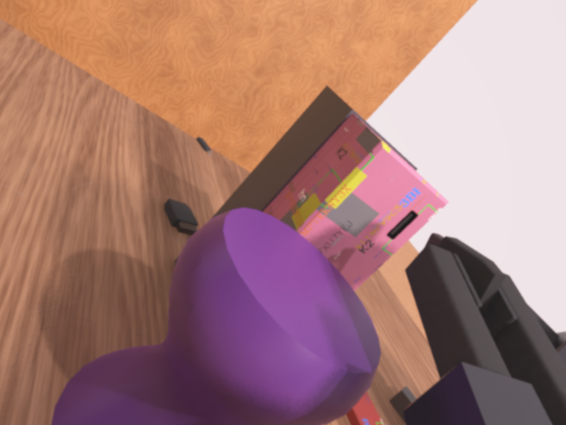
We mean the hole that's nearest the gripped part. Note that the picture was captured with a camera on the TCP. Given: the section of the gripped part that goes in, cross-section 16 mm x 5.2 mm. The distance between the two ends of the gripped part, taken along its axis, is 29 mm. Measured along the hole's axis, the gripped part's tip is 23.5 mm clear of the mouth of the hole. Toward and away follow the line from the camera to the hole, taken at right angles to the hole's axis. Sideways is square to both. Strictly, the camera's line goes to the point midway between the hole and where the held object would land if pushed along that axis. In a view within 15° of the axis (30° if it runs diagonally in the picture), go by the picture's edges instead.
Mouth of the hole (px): (402, 225)
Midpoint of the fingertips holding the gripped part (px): (457, 273)
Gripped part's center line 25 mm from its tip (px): (478, 288)
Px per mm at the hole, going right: 2.3
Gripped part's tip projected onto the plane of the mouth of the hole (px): (400, 218)
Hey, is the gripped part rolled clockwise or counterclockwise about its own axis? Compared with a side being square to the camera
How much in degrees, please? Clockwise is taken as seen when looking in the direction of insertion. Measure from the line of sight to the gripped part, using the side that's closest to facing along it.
Counterclockwise, 17°
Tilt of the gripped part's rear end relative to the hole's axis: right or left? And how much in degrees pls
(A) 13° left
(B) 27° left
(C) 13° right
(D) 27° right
C
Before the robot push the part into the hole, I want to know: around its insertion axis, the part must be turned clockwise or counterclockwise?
Clockwise
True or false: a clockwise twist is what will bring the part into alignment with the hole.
True
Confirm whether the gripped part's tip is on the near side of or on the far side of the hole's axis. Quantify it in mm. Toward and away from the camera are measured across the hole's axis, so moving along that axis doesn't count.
Near side, 4 mm
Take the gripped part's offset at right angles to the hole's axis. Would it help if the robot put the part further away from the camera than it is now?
Yes
